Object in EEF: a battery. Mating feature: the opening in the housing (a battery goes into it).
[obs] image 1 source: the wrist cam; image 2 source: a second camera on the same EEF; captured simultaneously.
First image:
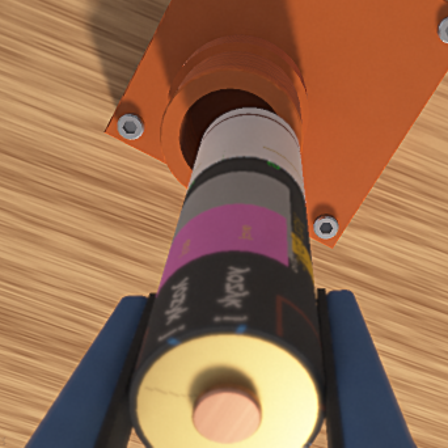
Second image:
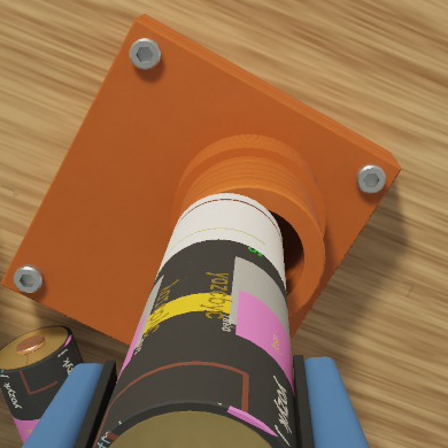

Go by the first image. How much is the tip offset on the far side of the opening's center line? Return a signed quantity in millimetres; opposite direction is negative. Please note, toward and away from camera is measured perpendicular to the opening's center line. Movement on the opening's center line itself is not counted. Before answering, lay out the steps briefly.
The first image: tip at (250, 154), opening at (231, 139)
The second image: tip at (227, 245), opening at (247, 259)
Let g be the gap along the axis, d the offset away from the first image's camera, and s the offset to the right in the first image
s ≈ 4.4 mm
In the first image it looks 2.2 mm out along the axis: 0.32 g + 0.95 d - 0.05 s = 2.2
In the second image it looks -2.6 mm out along the axis: 0.41 g - 0.9 d - 0.16 s = -2.6
Solving: g = 0.6 mm, d = 2.4 mm
=> 2.4
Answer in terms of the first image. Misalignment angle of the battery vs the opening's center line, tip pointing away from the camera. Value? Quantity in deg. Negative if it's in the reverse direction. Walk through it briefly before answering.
If it were straight, the battery would be seen about 20° from end-on
It's seen about 23° from end-on
Its tail end leans 23 - 20 = 3° further from the camera, so its tip points nearer to the camera
=> -3
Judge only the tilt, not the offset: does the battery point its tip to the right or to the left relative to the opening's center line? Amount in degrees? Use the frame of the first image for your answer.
1° left
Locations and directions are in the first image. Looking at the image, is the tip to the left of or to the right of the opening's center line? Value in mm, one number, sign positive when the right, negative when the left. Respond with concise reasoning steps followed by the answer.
Tip at (250, 154), opening at (231, 139)
Gap along the axis ≈ 0.6 mm
Pushed straight in, it lands at (250, 153)
Its miss has a component of 21.1 px to the right
Scale that way ≈ 4.79 px/mm
Offset = 21.1 / 4.79 = 4.4 mm
=> 4.4
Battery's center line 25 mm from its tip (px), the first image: (245, 210)
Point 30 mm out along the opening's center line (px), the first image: (217, 196)
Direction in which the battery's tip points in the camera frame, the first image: [-0.04, -0.34, 0.94]
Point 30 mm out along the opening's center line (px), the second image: (246, 340)
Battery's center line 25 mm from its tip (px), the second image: (219, 301)
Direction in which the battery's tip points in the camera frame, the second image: [-0.01, -0.24, 0.97]
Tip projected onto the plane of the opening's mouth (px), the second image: (227, 244)
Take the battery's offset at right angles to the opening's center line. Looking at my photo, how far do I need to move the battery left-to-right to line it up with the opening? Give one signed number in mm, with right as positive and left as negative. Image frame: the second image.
+4.0 mm
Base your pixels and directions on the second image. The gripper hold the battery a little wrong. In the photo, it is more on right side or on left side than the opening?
Left side
